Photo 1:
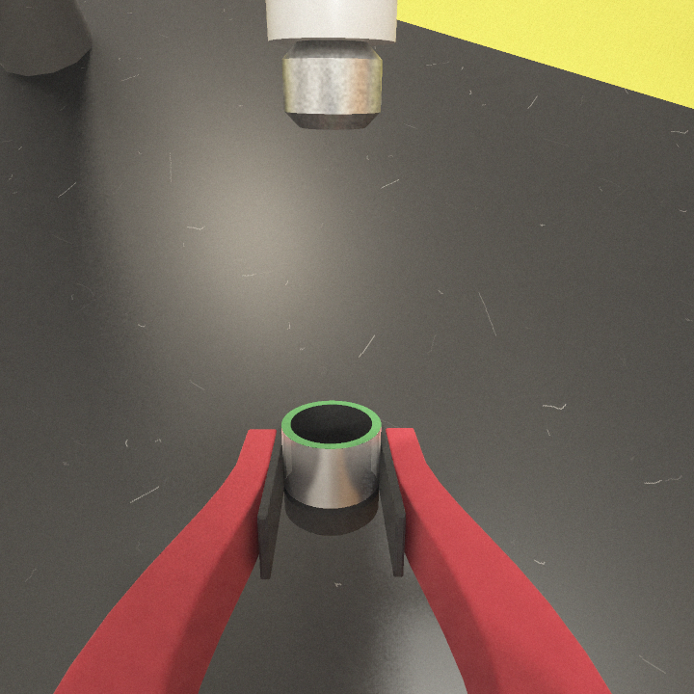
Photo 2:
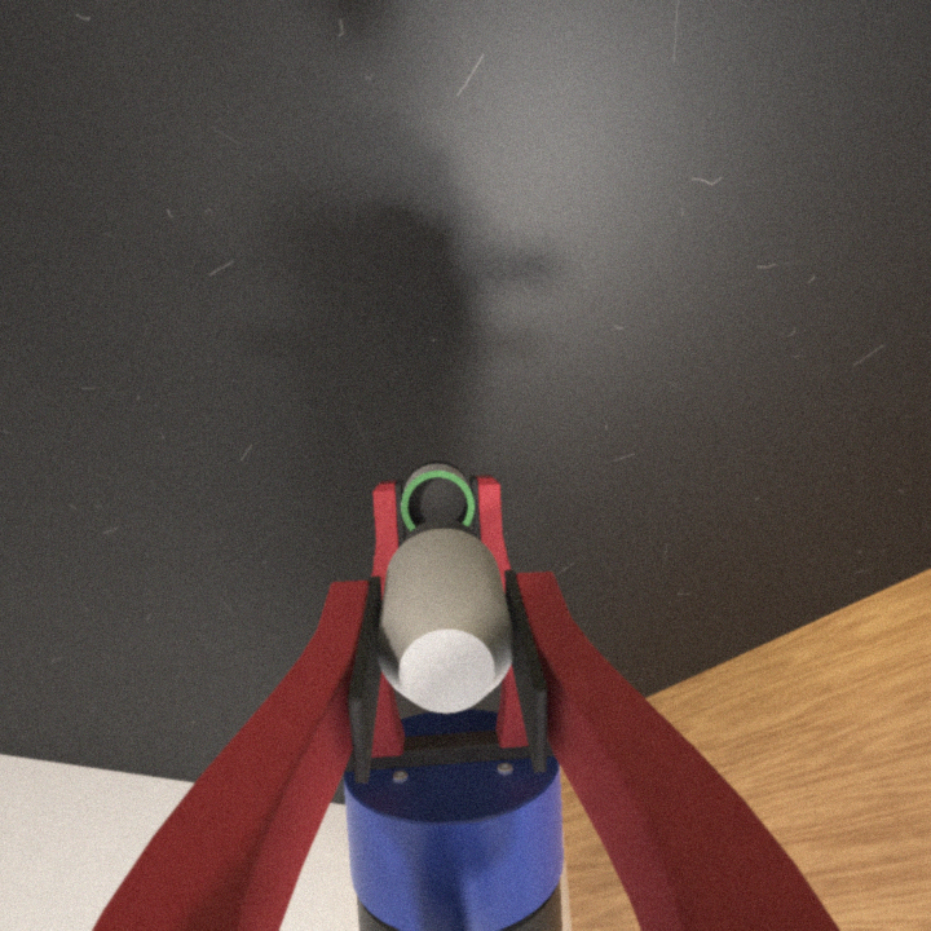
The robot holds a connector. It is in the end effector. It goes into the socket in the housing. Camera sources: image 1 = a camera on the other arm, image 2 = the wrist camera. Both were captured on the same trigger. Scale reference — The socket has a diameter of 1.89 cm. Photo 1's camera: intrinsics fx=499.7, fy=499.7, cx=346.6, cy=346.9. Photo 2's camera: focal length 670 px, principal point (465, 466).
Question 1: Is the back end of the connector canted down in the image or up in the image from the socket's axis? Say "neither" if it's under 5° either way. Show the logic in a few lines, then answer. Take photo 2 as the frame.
Tip at (441, 553)
30 mm back along its center line: (444, 622)
If it were straight, that would be at (444, 600)
The difference has a component of 22.9 px down in the image
At about 5.43 px/mm, that's 22.9 / 5.43 = 4.2 mm
Its back end leans asin(4.2 / 30) = 8° that way, so its tip points up in the image
Answer: Down
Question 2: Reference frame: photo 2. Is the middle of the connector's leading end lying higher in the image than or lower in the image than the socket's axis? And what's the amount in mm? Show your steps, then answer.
Tip at (441, 553), socket at (437, 506)
Gap along the axis ≈ 62.9 mm
Pushed straight in, it lands at (438, 498)
Its miss has a component of 8.8 px up in the image
Scale that way ≈ 3.14 px/mm
Offset = 8.8 / 3.14 = 2.8 mm
Answer: Higher, 2.8 mm
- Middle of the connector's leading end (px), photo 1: (332, 127)
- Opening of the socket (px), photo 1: (331, 422)
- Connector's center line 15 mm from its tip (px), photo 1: (332, 35)
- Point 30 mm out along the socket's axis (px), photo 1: (331, 296)
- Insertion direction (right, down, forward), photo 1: [-0.01, 0.94, 0.34]
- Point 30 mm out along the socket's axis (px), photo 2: (438, 529)
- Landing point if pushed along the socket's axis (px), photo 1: (333, 417)
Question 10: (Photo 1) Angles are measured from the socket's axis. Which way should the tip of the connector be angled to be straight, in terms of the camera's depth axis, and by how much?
Toward the camera, 8°
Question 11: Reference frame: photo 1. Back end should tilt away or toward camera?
away
